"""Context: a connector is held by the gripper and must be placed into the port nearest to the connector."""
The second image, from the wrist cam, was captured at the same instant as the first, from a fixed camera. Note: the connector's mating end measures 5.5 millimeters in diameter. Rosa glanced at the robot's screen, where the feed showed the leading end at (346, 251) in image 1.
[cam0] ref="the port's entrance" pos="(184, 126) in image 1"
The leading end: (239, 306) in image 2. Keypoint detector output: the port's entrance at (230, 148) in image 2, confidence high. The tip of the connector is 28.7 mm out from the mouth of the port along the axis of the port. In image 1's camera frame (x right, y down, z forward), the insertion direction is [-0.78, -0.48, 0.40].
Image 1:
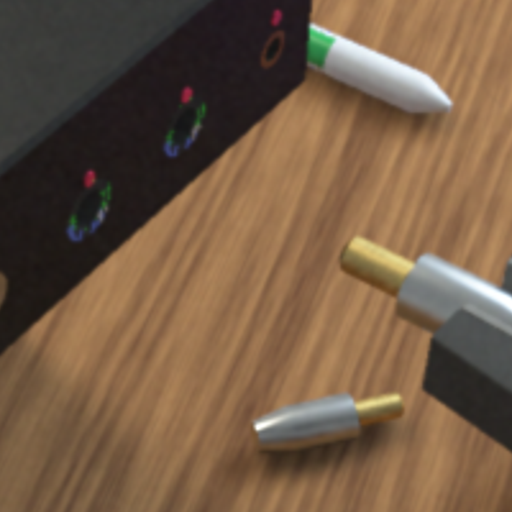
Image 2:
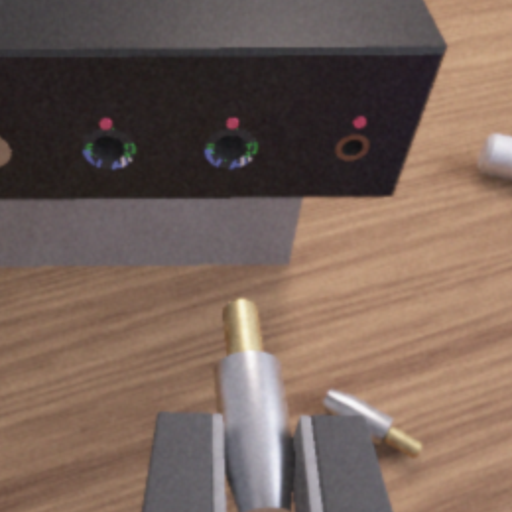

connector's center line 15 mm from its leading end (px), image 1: (439, 297)
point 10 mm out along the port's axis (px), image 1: (240, 155)
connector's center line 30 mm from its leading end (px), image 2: (263, 504)
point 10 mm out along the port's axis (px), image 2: (234, 188)
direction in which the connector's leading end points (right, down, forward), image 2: [-0.04, -0.75, 0.66]
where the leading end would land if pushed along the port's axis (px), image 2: (228, 179)
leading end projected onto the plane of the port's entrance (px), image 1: (183, 165)
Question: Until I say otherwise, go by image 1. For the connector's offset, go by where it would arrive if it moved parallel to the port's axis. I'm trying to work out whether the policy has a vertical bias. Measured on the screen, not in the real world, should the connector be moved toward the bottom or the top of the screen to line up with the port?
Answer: Top
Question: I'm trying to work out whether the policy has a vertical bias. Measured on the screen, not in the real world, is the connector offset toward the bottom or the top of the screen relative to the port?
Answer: Bottom
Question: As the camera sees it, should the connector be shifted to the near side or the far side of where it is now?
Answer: the near side
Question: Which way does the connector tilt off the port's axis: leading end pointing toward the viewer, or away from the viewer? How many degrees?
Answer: toward, 1°
